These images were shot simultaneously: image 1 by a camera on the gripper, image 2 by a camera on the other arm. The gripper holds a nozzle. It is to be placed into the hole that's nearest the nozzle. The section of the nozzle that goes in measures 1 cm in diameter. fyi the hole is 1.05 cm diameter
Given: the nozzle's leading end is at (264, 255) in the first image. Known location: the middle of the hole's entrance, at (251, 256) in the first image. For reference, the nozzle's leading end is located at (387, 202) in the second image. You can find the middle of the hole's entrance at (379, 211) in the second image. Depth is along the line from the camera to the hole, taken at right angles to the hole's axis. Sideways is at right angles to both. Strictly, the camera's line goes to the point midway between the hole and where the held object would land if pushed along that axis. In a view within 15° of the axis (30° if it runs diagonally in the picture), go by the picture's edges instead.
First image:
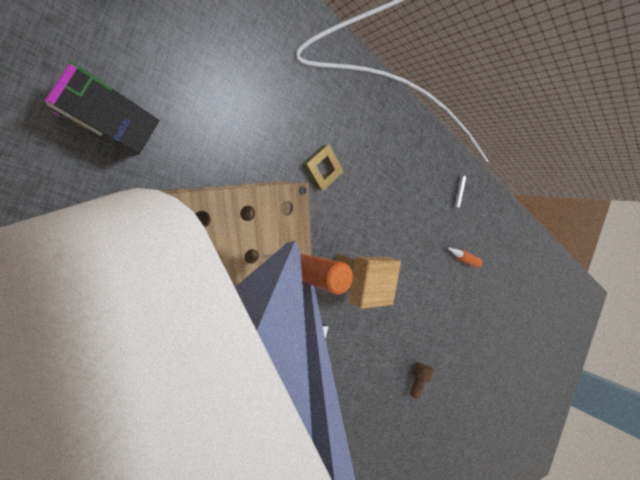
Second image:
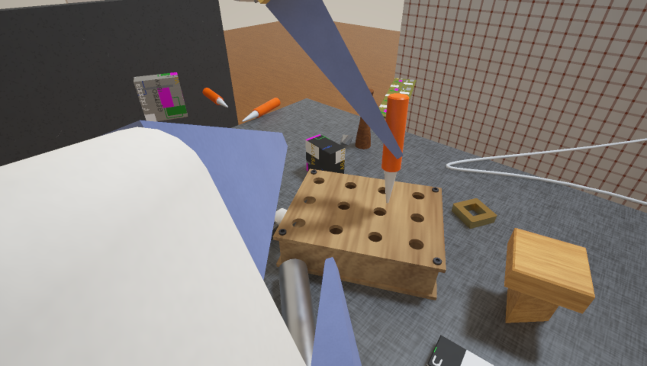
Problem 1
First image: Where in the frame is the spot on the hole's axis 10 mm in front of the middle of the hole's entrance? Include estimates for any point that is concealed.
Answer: (258, 259)
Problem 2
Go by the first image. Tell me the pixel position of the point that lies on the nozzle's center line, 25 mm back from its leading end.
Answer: (281, 261)
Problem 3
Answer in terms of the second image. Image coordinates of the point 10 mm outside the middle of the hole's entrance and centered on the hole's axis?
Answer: (381, 201)
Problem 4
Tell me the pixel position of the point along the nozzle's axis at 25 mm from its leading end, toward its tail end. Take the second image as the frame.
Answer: (390, 174)
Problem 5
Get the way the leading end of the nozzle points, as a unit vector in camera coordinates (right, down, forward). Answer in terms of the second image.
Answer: [0.01, 0.88, 0.48]
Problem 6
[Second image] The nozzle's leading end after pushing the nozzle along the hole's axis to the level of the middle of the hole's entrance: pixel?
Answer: (386, 211)
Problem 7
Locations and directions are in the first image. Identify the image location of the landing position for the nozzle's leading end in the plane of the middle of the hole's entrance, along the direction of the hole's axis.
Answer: (258, 253)
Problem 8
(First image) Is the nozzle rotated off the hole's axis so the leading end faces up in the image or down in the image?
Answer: Down
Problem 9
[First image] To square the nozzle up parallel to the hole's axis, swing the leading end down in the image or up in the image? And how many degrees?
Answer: 4 degrees up
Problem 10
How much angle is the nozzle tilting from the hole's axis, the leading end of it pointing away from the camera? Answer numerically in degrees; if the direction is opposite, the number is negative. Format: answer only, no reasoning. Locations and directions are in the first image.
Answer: 5
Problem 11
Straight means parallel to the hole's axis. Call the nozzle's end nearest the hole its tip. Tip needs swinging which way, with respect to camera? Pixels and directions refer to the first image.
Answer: Toward the camera.
